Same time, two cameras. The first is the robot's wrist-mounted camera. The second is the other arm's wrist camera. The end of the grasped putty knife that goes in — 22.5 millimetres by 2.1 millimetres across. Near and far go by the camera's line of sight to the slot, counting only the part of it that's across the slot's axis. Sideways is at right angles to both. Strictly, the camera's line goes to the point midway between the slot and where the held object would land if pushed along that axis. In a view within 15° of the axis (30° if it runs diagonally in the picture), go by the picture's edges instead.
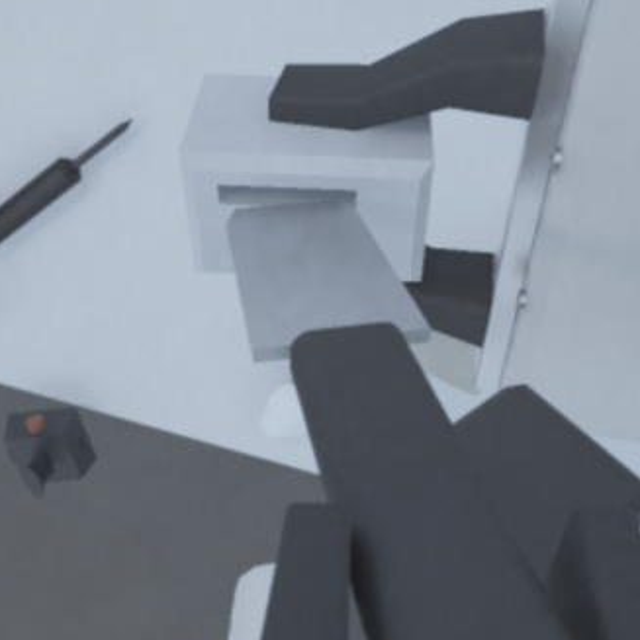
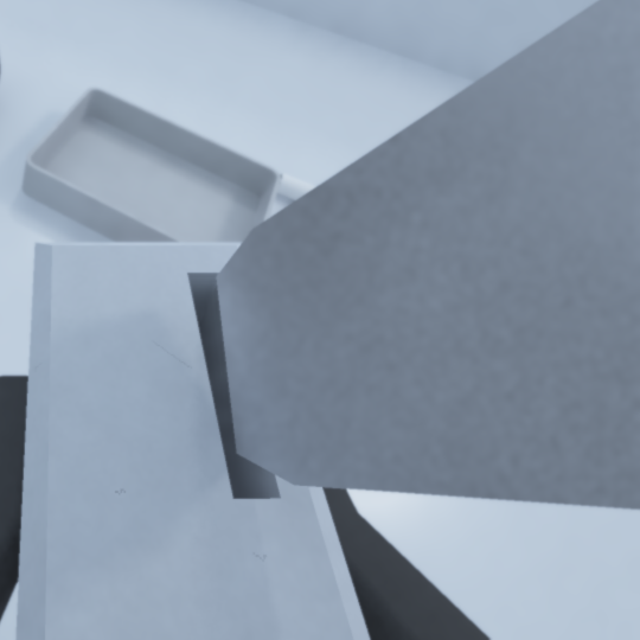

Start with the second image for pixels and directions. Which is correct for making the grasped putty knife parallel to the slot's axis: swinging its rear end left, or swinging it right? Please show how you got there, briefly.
Tip at (229, 358)
30 mm back along its center line: (567, 254)
If it were straight, that would be at (366, 131)
The difference has a component of 243.9 px right
At about 22.09 px/mm, that's 243.9 / 22.09 = 11.0 mm
Its rear end leans asin(11.0 / 30) = 22° that way, so its tip points left
Final answer: Left
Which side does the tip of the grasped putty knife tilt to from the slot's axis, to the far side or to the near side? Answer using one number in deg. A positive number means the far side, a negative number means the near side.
1
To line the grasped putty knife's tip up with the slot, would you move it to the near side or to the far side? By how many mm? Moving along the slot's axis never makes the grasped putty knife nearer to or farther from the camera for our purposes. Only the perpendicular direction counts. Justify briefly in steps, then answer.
The second image: tip at (229, 358), slot at (226, 368)
The first image: tip at (286, 206), slot at (287, 197)
Let g be the gap along the axis, d the offset away from the second image's camera, and s the offset to the right in the second image
s ≈ -0.2 mm
In the second image it looks 1.0 mm out along the axis: 0.49 g + 0.87 d = 1.0
In the first image it looks 1.7 mm out along the axis: 0.61 g - 0.41 d - 0.68 s = 1.7
Solving: g = 2.4 mm, d = -0.2 mm
Final answer: Far side, 0.2 mm
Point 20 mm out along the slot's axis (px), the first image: (276, 272)
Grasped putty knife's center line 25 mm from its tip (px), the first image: (311, 266)
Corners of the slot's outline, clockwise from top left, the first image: (217, 184), (356, 190), (356, 209), (219, 204)
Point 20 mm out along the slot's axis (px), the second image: (293, 259)
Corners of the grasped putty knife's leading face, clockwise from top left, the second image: (216, 276), (224, 277), (246, 453), (236, 453)
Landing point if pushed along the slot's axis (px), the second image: (224, 368)
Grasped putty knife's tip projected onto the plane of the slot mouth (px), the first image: (287, 198)
